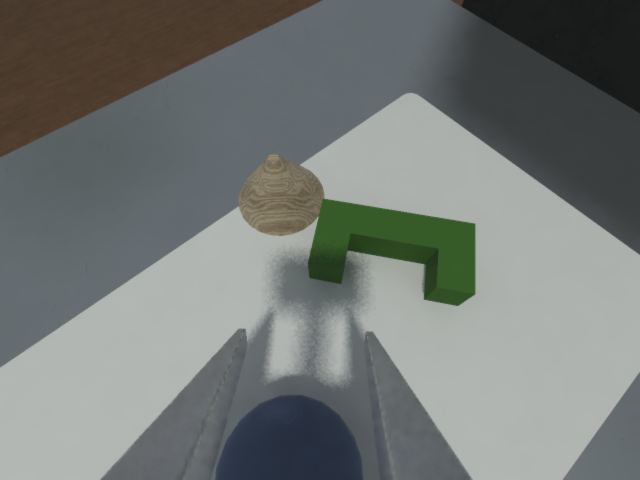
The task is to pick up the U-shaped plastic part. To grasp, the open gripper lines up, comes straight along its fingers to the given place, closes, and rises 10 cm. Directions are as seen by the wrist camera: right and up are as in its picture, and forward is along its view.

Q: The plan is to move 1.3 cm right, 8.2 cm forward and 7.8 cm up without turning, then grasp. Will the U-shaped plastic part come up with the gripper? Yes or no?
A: No

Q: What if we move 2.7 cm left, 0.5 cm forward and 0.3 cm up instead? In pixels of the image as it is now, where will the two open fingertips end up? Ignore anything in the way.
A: (188, 326) and (302, 329)

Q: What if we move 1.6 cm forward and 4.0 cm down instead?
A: (254, 411) and (360, 414)
